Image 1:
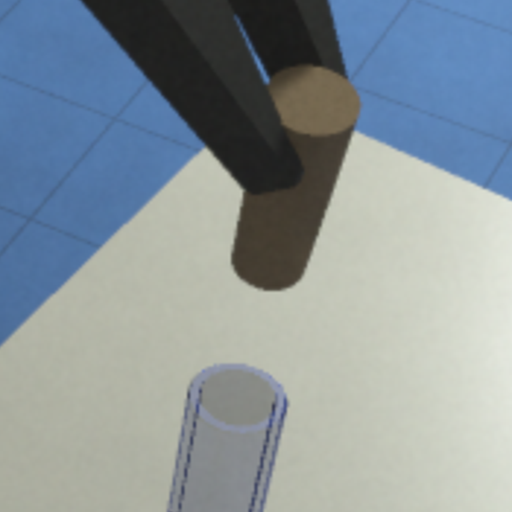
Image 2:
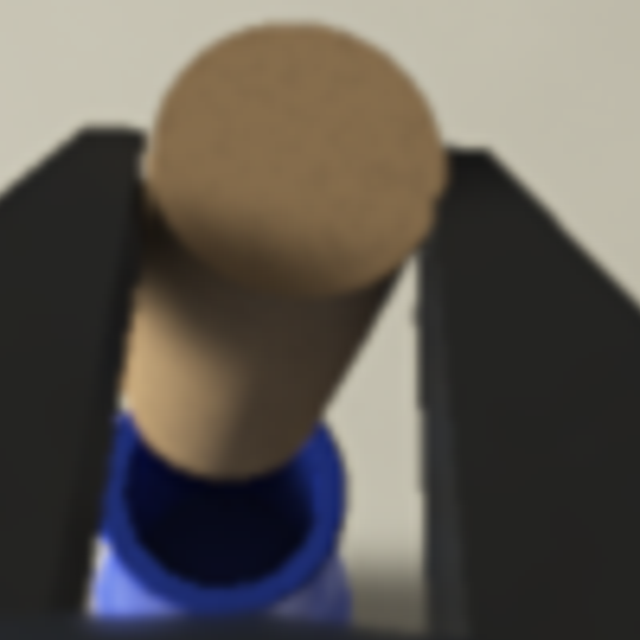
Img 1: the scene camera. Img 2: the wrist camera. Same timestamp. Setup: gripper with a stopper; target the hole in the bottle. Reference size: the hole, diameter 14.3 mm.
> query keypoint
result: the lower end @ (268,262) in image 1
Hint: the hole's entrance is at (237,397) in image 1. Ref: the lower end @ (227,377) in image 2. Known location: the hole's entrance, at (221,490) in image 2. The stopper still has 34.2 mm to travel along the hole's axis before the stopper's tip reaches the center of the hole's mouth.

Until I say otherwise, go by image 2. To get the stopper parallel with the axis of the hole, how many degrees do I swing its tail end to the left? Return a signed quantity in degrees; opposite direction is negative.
5

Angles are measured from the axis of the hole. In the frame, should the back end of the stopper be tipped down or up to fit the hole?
down

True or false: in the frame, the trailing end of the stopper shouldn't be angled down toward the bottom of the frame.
False
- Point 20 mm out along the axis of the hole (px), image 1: (253,319)
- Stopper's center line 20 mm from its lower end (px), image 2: (260,272)
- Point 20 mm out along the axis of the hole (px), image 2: (221,434)
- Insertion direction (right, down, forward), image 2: [0.00, 0.29, 0.96]
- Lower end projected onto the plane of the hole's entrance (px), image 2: (227,481)
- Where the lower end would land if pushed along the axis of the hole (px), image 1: (240,400)

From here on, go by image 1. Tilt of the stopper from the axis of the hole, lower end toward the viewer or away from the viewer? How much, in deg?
6 degrees away

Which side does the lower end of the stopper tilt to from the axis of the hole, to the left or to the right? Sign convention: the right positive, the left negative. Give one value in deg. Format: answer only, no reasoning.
-3

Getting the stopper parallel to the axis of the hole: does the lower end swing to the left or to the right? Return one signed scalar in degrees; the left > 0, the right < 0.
-3
